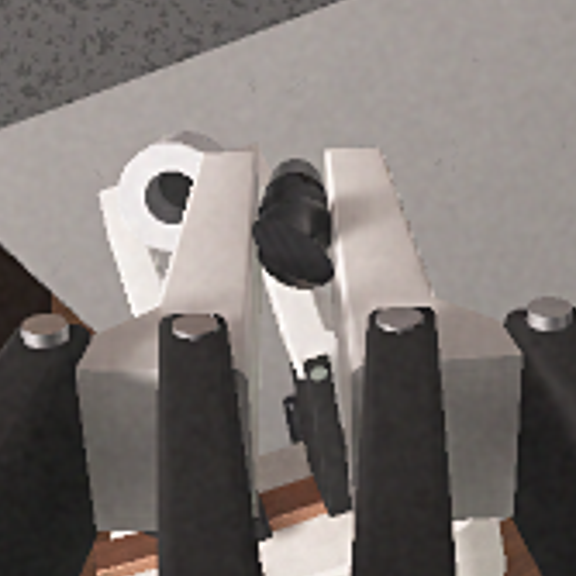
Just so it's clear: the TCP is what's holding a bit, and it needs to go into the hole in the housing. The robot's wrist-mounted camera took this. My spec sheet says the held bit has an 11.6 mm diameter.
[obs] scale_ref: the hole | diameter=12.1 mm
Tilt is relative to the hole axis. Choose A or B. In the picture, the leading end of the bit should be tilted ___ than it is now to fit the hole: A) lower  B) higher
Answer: B
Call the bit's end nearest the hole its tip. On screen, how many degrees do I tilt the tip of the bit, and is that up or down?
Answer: 2.3°, up
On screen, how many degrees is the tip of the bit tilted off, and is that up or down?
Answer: 2.3°, down
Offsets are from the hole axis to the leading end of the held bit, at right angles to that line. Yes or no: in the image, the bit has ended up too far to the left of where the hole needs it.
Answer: No
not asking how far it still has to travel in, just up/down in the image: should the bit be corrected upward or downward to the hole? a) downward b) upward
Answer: a
